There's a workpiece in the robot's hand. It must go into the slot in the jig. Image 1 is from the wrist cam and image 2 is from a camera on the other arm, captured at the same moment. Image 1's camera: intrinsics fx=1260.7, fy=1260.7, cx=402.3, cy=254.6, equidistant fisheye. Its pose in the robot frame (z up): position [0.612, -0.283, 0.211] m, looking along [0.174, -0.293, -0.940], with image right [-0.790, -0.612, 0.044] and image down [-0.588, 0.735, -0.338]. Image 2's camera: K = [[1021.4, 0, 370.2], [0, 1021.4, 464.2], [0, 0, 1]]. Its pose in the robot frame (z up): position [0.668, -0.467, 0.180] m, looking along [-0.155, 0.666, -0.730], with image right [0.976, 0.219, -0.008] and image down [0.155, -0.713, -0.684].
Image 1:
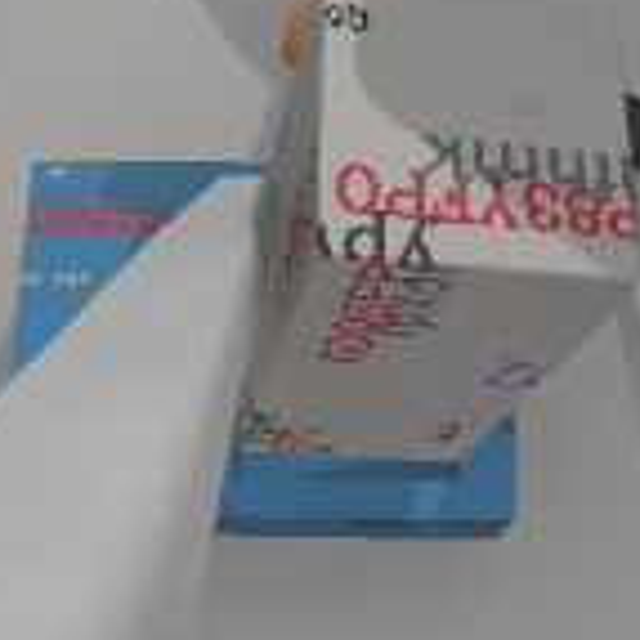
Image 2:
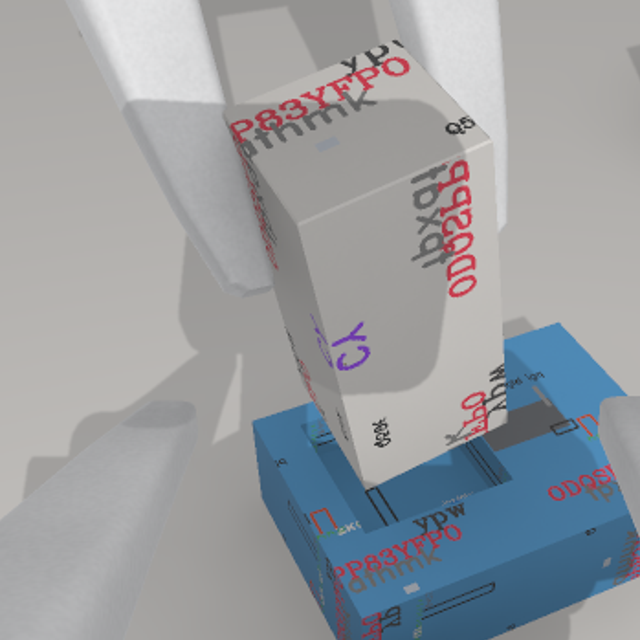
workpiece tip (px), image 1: (349, 352)
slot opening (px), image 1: (347, 371)
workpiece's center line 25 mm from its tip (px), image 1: (387, 286)
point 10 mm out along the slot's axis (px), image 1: (347, 354)
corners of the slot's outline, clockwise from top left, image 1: (241, 266), (455, 269), (457, 480), (233, 477)
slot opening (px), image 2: (404, 451)
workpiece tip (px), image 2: (401, 403)
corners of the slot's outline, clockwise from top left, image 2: (299, 425), (437, 380), (513, 479), (365, 534)
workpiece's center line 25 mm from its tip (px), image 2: (386, 318)
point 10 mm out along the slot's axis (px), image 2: (404, 417)
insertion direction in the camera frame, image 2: [0.01, 0.68, 0.73]
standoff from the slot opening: 1.3 cm
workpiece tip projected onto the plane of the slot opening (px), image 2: (400, 450)
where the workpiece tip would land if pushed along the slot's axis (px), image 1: (349, 375)
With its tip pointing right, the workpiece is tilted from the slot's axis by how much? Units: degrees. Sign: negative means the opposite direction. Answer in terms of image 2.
7
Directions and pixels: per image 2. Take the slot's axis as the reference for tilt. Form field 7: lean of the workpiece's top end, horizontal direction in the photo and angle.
Left, 7°
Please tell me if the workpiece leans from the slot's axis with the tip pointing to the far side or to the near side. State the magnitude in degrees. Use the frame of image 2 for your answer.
9° to the far side
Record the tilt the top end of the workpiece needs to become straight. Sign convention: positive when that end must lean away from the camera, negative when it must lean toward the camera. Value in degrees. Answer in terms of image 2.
9°
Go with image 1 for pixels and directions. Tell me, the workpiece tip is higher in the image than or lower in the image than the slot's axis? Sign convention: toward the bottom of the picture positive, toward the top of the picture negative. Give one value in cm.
0.1
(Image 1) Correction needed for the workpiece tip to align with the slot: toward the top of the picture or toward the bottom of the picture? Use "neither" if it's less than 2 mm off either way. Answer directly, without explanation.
neither
